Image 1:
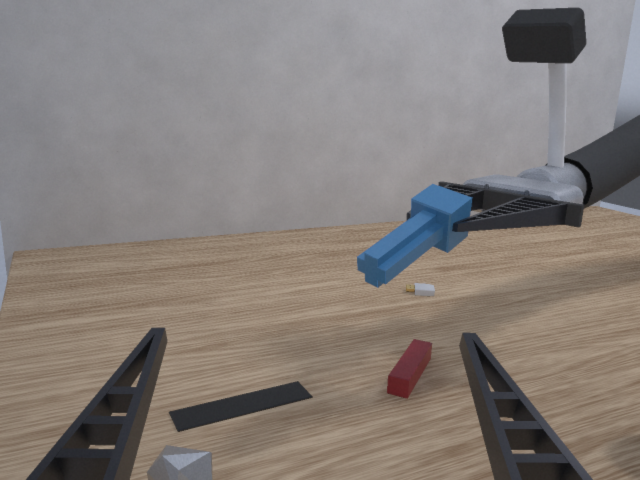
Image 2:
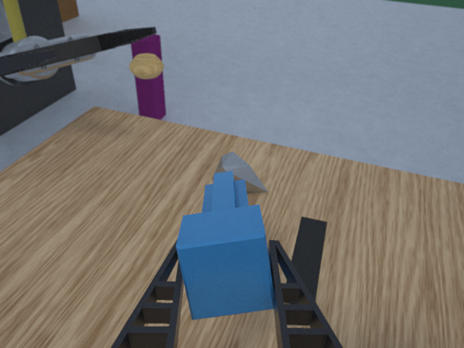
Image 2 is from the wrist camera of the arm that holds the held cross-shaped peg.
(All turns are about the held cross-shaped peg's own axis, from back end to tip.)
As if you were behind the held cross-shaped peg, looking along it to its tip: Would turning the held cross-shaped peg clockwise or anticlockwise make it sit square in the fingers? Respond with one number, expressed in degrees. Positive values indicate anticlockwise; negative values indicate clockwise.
-10
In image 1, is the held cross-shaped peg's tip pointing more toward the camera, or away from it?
Toward
